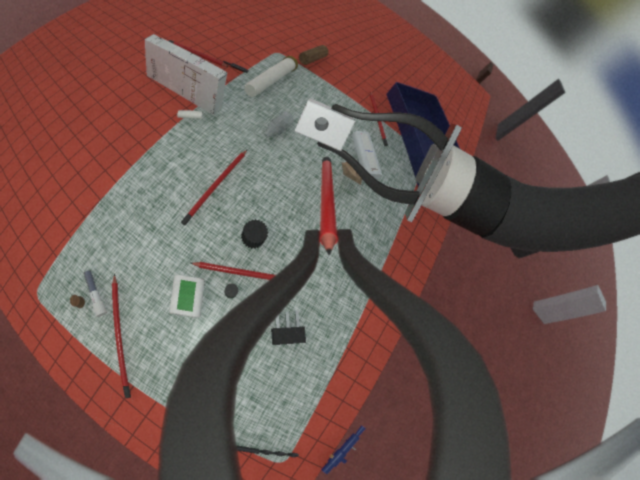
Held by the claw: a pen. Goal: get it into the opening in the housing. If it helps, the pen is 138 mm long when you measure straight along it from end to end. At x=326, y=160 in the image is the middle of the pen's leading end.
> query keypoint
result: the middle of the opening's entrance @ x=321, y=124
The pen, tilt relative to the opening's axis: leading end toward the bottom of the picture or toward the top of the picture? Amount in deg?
0°
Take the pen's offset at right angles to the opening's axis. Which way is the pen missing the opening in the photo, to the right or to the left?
It's missing it to the right.
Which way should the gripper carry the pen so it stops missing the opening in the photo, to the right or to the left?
It should carry it to the left.
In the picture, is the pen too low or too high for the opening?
It's too low in the picture.
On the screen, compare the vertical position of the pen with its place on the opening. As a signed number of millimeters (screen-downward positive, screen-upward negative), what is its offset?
+27 mm
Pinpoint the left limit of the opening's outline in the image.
x=314, y=124
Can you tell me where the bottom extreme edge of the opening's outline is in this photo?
x=321, y=131
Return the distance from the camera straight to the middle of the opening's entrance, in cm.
25.9 cm
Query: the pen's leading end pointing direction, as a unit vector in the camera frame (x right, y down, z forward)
[-0.01, -0.52, 0.86]
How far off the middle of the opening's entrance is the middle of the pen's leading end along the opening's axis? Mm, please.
Unclear from nearly end-on: roughly 16 to 42 mm. A side view would settle it.
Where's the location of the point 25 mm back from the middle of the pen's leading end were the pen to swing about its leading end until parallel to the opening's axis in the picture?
x=326, y=169
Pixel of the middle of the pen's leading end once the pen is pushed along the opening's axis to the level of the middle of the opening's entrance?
x=326, y=153
